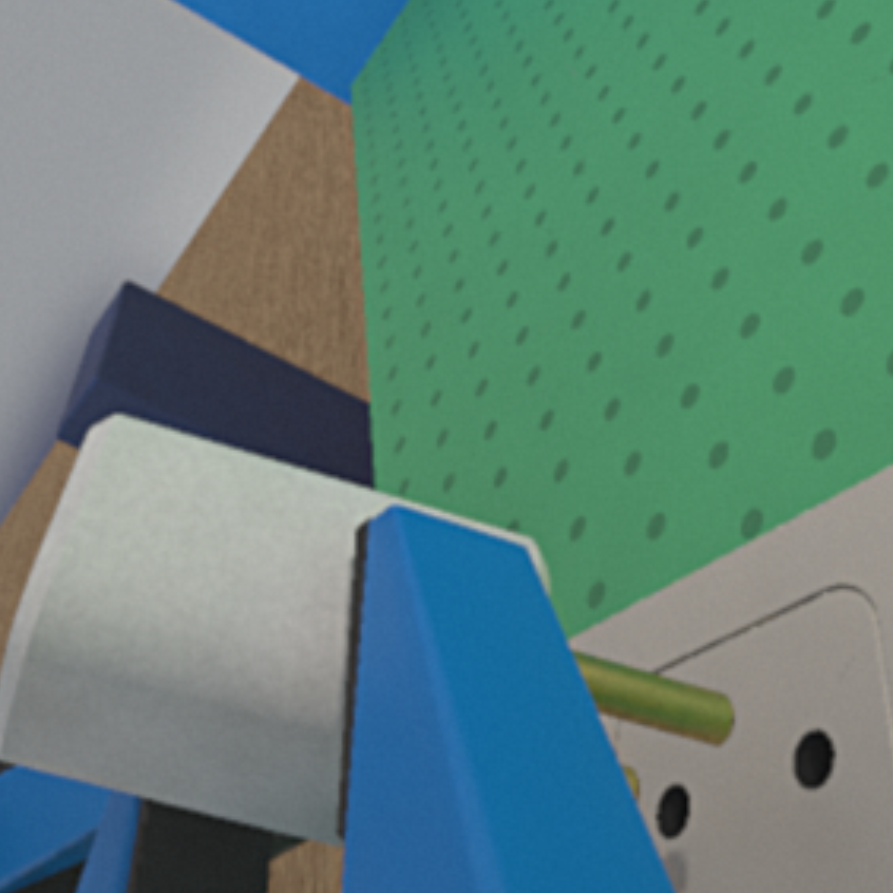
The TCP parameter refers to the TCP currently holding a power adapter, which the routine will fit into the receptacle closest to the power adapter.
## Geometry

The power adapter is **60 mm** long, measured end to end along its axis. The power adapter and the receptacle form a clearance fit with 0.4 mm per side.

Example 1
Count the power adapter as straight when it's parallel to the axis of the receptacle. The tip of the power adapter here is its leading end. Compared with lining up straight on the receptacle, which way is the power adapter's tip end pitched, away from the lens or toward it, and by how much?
Toward the lens, 12°

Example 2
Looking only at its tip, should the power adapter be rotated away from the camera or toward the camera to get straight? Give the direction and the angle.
Away from the camera, 12°

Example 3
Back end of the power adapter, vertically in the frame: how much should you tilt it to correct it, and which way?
8°, up

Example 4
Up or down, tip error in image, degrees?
Up 8°
